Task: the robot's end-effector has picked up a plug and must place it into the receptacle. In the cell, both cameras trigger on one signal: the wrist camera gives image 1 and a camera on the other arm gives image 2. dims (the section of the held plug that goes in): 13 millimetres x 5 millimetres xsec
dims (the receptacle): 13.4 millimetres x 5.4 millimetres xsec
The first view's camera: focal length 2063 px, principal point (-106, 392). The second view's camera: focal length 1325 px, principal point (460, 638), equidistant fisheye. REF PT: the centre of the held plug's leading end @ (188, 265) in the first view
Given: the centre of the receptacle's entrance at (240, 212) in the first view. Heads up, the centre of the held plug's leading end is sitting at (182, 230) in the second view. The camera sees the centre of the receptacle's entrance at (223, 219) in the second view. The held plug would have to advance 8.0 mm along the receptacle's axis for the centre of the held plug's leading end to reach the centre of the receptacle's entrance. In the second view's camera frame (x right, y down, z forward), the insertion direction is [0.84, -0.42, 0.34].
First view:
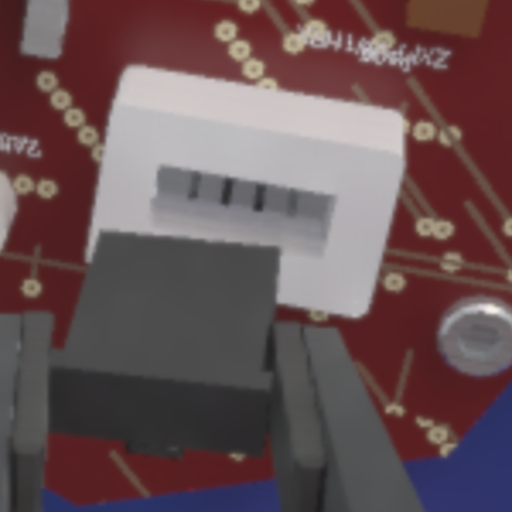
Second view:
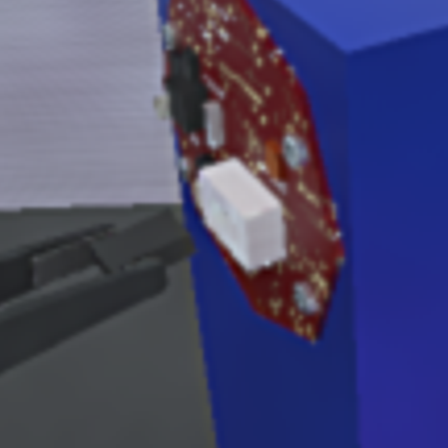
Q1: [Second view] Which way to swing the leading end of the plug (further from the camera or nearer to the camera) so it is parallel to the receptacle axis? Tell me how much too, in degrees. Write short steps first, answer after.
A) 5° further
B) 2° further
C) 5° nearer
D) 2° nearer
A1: If it were straight, the plug would be seen about 74° from end-on
It's seen about 79° from end-on
Its tail end leans 79 - 74 = 5° further from the camera, so its leading end points nearer to the camera
=> A
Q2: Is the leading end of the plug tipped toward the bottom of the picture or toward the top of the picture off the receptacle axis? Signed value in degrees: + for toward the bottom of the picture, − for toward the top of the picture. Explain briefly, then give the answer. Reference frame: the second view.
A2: Leading end at (182, 230)
10 mm back along its center line: (138, 250)
If it were straight, that would be at (138, 246)
The difference has a component of 4.0 px toward the bottom of the picture
At about 4.84 px/mm, that's 4.0 / 4.84 = 0.8 mm
Its tail end leans asin(0.8 / 10) = 5° that way, so its leading end points toward the top of the picture
=> -5
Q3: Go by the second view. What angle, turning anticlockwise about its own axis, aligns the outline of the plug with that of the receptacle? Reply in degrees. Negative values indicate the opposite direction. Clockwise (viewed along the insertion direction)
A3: -6
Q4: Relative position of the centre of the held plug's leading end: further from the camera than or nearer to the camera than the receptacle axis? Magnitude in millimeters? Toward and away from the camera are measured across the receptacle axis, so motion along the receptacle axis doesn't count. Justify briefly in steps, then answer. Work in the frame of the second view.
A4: The second view: leading end at (182, 230), receptacle at (223, 219)
The first view: leading end at (188, 265), receptacle at (240, 212)
Let g be the gap along the axis, d the offset away from the second view's camera, and s the offset downward in the second view
s ≈ -0.8 mm
In the second view it looks 8.6 mm out along the axis: 0.95 g + 0.3 d = 8.6
In the first view it looks -3.2 mm across the axis (right is positive): -0.84 d + 0.55 s = -3.2
Solving: g = 8.0 mm, d = 3.3 mm
=> Further, 3.3 mm
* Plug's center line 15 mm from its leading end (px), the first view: (161, 384)
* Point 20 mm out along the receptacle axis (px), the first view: (223, 335)
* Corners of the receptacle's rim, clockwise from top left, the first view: (158, 164), (337, 196), (322, 260), (147, 228)
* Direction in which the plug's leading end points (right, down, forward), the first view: [0.23, -0.58, 0.78]
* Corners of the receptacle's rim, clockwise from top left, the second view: (208, 194), (236, 224), (238, 246), (211, 215)
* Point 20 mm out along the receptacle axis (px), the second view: (134, 252)
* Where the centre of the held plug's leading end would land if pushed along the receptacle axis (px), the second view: (217, 217)
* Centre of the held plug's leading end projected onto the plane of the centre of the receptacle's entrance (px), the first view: (197, 219)
